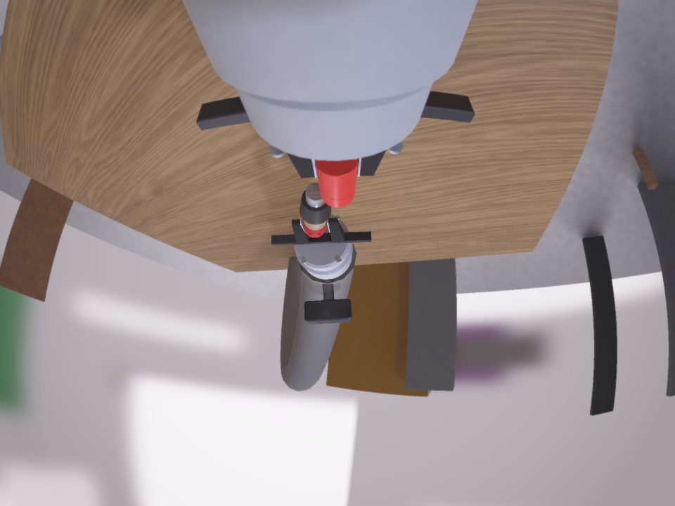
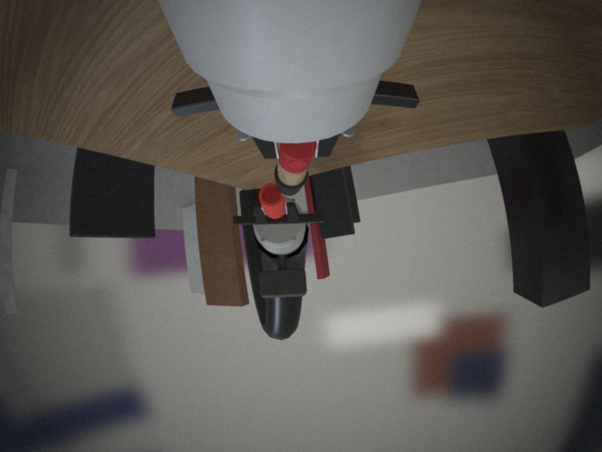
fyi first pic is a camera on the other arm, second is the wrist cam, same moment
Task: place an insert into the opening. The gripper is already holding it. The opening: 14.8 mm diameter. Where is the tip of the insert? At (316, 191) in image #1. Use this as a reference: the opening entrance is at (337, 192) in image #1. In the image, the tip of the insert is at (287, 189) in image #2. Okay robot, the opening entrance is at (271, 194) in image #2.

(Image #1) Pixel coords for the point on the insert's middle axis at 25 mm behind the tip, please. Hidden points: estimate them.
(315, 207)

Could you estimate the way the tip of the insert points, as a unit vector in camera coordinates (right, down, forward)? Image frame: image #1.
[0.09, -0.23, -0.97]

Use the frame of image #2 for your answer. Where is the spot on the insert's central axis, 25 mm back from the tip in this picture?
(290, 175)

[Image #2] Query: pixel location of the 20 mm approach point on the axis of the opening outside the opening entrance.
(268, 184)

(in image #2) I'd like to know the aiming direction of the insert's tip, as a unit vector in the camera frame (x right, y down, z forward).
[-0.14, 0.21, 0.97]

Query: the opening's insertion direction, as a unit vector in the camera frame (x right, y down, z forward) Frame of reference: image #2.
[-0.03, 0.22, 0.98]

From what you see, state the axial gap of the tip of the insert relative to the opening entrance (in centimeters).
0.35

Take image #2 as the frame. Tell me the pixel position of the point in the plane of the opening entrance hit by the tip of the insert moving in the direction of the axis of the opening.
(287, 190)

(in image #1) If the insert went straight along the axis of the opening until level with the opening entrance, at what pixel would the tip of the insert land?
(315, 188)

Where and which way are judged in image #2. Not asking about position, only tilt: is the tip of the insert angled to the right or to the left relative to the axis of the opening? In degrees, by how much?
6 degrees left

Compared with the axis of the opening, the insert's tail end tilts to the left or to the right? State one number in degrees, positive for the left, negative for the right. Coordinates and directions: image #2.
-6

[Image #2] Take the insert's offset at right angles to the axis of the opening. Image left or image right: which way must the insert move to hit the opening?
Image left

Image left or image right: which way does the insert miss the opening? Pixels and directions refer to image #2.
Image right

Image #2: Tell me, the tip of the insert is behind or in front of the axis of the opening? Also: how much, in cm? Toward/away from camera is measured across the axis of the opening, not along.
0.09 cm behind

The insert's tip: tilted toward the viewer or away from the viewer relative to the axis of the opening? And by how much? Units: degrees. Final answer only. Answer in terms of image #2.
1 degree away
